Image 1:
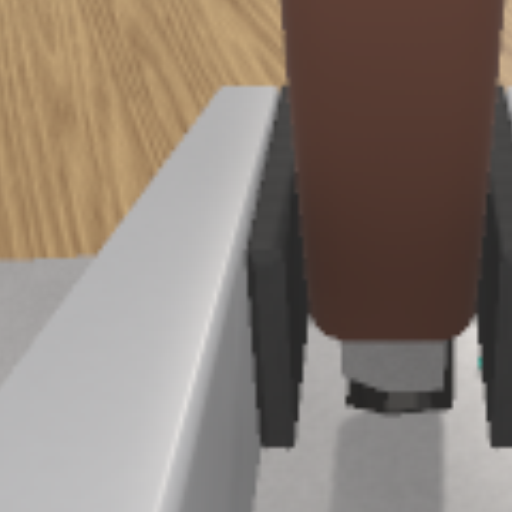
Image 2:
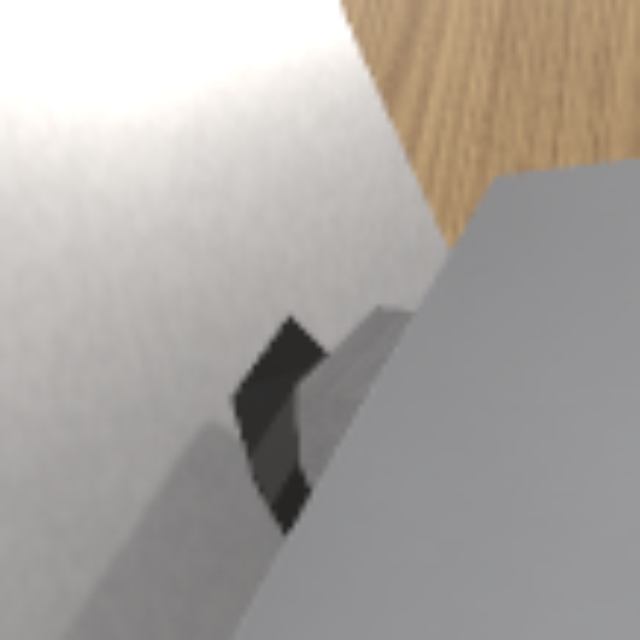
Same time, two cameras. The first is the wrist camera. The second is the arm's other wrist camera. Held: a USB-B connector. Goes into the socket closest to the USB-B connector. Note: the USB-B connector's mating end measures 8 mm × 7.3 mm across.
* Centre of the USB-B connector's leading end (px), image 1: (392, 345)
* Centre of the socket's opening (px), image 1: (401, 372)
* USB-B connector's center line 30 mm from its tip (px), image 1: (392, 61)
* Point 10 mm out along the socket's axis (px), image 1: (376, 273)
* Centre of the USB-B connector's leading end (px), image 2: (357, 417)
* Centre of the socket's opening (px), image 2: (304, 434)
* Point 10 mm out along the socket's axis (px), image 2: (517, 396)
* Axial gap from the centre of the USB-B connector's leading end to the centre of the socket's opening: 3 mm
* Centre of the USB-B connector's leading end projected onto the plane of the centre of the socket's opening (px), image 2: (304, 427)
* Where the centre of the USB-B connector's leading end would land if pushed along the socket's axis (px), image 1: (398, 370)
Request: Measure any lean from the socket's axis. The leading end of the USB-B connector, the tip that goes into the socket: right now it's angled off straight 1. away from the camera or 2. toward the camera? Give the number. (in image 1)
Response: 1
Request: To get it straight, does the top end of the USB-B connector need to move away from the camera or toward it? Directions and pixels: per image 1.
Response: Away
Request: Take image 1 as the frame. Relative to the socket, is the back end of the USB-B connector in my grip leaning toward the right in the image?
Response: Yes
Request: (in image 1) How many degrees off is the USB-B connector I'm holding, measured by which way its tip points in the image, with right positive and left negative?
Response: -7°
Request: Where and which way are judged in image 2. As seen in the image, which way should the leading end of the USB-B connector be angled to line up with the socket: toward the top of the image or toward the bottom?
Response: bottom
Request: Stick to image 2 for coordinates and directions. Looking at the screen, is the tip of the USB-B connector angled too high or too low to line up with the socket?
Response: Too high
